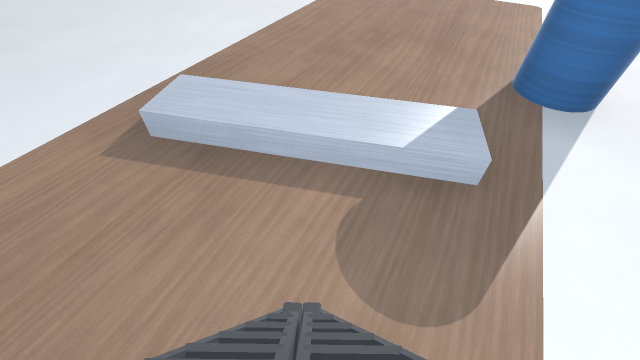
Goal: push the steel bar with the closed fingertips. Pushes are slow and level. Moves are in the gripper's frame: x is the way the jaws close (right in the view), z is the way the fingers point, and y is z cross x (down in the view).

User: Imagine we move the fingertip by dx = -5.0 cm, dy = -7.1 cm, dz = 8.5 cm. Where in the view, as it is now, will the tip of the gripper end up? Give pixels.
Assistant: (222, 109)

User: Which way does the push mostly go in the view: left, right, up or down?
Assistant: up

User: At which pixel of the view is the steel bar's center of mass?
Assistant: (310, 122)

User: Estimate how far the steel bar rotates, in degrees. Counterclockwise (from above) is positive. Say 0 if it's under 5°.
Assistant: -15
